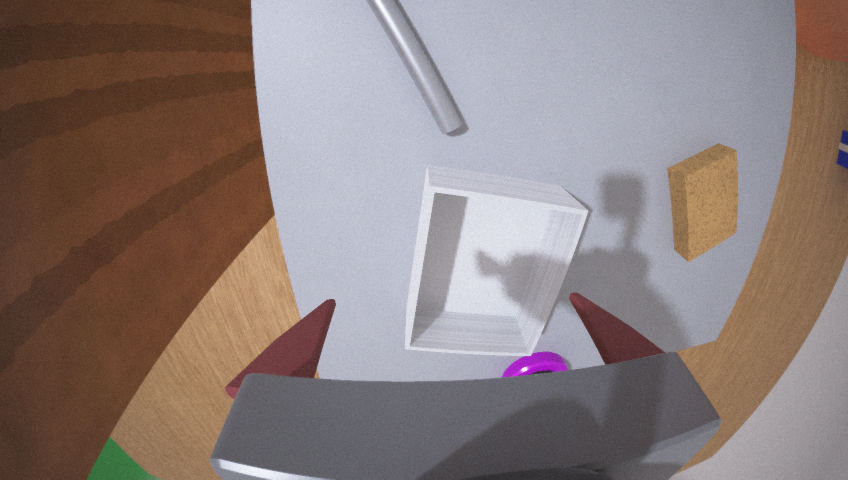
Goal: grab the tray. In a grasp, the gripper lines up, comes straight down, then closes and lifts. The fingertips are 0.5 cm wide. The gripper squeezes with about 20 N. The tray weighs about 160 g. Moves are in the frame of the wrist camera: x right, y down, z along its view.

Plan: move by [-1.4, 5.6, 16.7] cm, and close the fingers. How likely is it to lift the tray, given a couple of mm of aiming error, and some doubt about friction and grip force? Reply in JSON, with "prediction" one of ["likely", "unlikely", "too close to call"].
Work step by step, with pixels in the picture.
Open fingertips: [368, 328] and [479, 326]
Their height above the table: 3.9 cm
Way in: clear.
The fingers overlap it by 2.1 cm from their tips.
Width at the pads: 0.4 cm
Once gripped, the pads press on it about 5° from head-on.
Weight: about 160 g
Center of mass: [483, 263], 9.1 cm horizontally from the middle of where it's gripped
The pads can hold that.
Answer: {"prediction": "likely"}
